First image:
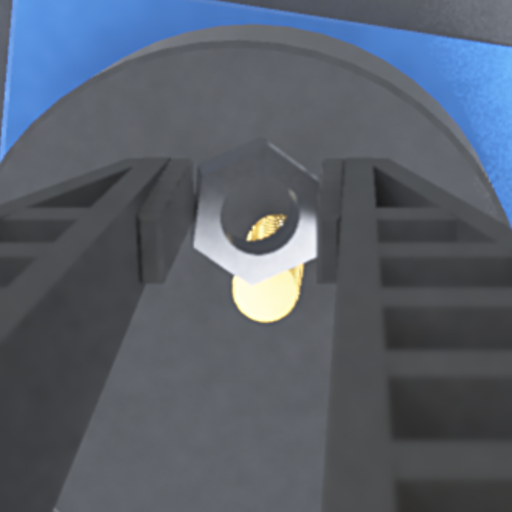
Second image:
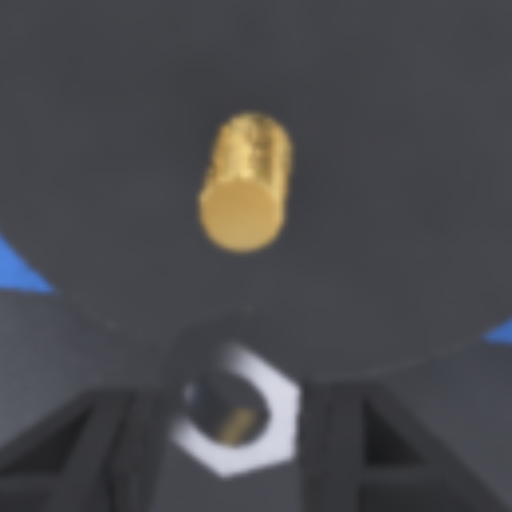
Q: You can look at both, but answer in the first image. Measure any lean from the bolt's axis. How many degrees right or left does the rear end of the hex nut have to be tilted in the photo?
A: 11° left.
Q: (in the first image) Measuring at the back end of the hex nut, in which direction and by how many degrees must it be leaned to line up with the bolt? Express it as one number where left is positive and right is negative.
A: +11°
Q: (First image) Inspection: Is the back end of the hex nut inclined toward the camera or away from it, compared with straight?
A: The back end is inclined 7° toward the camera.
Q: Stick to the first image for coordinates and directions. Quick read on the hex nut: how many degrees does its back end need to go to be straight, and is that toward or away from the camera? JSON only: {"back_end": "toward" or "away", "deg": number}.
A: {"back_end": "away", "deg": 7}
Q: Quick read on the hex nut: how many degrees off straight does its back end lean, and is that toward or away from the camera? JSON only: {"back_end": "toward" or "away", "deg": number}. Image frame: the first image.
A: {"back_end": "toward", "deg": 7}
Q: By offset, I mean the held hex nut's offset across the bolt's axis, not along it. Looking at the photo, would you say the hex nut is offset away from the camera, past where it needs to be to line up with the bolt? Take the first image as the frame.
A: No
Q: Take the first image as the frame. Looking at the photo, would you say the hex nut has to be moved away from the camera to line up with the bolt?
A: Yes
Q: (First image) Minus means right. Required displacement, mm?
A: -4 mm
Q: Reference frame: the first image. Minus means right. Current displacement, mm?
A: 4 mm
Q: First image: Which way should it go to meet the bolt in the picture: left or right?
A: Right
